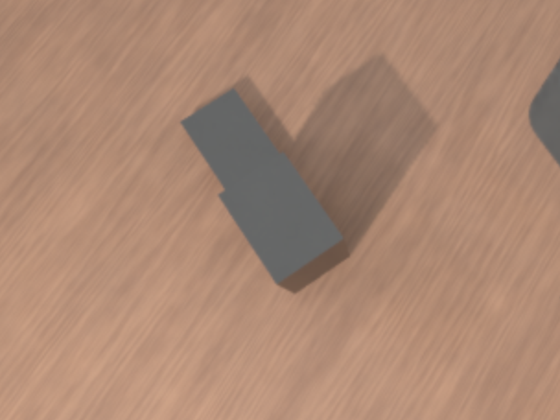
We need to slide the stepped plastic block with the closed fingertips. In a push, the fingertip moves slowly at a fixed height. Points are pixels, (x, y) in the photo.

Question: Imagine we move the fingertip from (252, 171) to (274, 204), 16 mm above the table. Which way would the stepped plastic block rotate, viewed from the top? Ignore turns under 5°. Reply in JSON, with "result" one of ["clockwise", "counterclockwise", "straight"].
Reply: {"result": "straight"}
